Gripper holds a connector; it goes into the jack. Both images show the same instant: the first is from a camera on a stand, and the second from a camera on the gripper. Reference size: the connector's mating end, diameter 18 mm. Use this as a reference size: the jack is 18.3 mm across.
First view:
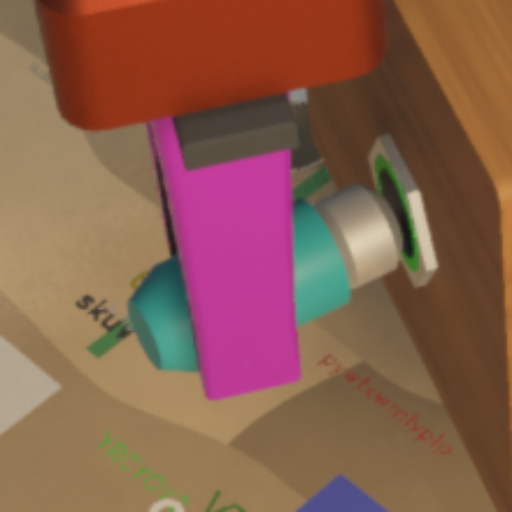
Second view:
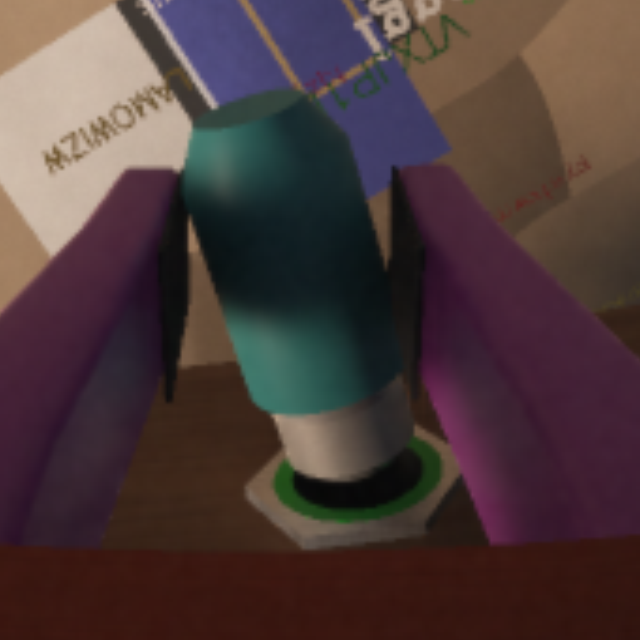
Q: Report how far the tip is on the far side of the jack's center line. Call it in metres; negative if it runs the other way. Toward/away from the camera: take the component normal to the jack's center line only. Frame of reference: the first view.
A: 0.0010
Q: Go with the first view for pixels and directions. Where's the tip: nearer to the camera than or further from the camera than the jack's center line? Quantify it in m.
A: Further, 0.0010 m
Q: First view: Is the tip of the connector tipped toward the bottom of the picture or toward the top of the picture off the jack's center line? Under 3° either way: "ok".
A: Up
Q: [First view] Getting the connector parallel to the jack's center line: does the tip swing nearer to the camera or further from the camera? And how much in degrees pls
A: Nearer, 6°
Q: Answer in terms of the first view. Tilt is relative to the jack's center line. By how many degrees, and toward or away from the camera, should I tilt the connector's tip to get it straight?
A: 6 degrees, toward the camera.
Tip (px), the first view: (386, 220)
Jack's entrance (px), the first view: (396, 213)
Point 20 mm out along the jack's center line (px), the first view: (298, 245)
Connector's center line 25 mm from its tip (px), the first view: (270, 275)
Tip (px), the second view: (356, 455)
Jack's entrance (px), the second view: (357, 473)
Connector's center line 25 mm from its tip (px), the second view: (306, 298)
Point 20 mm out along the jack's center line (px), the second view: (342, 346)
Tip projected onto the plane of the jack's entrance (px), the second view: (357, 468)
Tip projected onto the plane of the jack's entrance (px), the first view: (397, 217)
